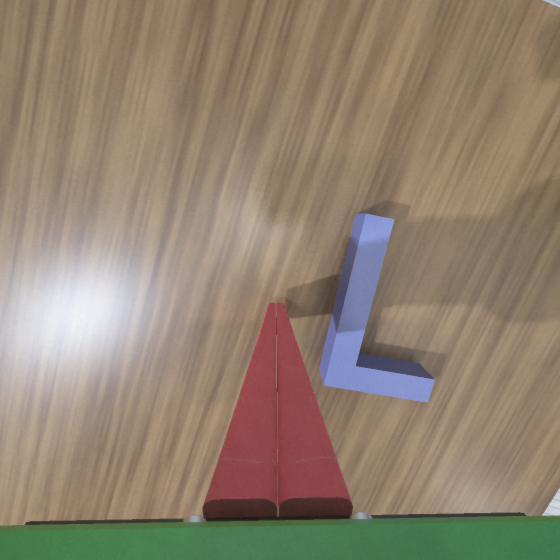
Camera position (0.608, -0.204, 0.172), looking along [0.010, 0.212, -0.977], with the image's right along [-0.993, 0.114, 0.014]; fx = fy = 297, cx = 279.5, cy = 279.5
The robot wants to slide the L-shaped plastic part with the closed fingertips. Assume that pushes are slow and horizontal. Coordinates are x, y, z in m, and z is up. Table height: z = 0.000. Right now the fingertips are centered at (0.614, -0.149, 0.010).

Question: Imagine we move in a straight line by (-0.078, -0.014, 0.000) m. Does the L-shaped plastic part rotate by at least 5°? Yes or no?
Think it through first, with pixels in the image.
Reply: The push goes from (276, 315) to (412, 276).
In the image, it goes mostly right.
The center of mass is at (363, 327).
The push's line passes above the center of mass.
Pushing right, above the center of mass, turns it clockwise.
Answer: Yes

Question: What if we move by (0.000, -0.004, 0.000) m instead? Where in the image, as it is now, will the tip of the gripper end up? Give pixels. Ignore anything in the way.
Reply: (275, 309)

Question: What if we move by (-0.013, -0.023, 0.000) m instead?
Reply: (294, 273)

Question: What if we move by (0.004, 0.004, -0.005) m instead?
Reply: (270, 320)

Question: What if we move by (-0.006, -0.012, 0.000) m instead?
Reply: (285, 294)

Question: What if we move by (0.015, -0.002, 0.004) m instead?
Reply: (249, 316)

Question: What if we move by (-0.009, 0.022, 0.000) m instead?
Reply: (296, 348)
